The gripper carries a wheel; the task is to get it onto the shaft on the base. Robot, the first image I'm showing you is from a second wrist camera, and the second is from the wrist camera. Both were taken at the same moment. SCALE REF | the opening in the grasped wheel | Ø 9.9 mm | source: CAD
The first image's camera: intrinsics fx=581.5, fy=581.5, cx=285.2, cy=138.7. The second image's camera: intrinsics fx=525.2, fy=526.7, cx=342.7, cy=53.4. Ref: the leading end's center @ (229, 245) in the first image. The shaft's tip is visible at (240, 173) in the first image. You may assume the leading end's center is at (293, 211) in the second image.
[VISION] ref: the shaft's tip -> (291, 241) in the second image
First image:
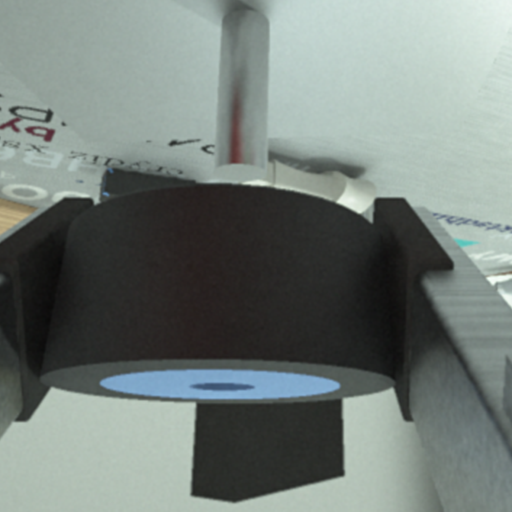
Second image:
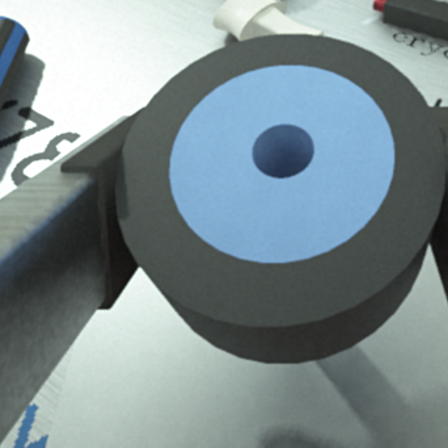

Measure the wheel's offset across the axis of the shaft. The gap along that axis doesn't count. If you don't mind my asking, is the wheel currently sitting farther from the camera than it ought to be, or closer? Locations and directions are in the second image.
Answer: closer
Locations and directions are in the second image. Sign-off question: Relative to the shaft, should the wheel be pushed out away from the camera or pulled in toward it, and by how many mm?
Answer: Out away from the camera, 1.3 mm
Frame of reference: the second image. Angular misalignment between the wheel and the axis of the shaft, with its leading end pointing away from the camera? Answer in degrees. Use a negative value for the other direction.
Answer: 7
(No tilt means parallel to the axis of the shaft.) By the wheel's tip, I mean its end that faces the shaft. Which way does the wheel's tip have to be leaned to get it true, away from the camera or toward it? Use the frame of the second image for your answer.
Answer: Toward
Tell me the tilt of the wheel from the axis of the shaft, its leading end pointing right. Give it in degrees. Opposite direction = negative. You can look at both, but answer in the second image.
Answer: 2
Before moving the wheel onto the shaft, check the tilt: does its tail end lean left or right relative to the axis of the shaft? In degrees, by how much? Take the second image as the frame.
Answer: left, 2 degrees
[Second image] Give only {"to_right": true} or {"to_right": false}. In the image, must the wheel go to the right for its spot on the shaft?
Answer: {"to_right": false}
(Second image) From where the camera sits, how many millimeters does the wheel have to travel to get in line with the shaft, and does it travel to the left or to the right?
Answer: 1.1 mm, to the left
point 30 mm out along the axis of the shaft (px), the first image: (233, 352)
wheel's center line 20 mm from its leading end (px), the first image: (222, 372)
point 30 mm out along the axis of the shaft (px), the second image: (280, 151)
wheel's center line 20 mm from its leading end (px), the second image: (284, 156)
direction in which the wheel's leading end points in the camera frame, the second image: [0.00, 0.66, 0.75]
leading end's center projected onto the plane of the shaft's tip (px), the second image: (296, 246)
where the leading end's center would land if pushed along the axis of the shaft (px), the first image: (232, 171)
